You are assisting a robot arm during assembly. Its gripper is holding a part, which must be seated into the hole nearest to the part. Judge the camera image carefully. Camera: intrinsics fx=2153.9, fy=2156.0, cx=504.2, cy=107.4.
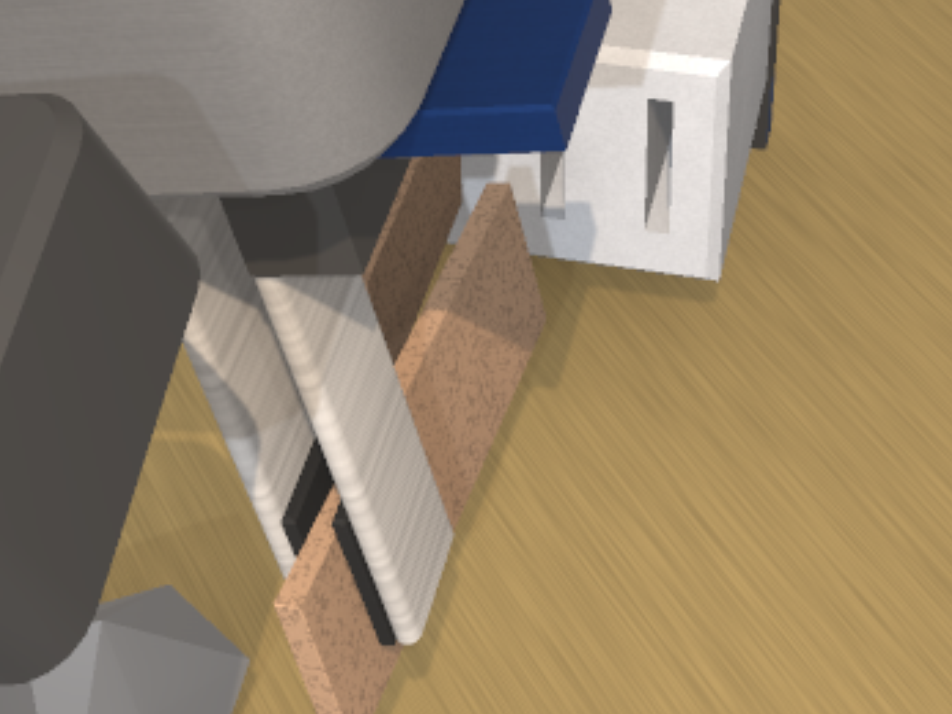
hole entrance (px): x=552, y=153
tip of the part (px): x=518, y=251
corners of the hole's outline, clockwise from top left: x=539, y=84, x=564, y=88, x=564, y=220, x=540, y=216
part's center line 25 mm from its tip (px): x=466, y=360
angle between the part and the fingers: 87 degrees
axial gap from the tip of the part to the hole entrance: 24.5 mm
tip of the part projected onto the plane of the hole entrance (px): x=552, y=153
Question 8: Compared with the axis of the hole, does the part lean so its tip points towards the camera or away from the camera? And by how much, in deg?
towards, 1 degree
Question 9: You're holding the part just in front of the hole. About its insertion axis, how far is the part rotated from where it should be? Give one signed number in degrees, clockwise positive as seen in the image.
-12°
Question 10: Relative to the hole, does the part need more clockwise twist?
Yes.
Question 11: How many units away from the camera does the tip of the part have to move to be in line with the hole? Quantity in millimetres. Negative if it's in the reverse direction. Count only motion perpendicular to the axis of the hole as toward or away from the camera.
0.0
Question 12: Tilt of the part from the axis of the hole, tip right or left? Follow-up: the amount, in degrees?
right, 4 degrees
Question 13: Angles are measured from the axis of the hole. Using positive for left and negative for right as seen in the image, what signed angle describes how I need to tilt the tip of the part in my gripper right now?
4°
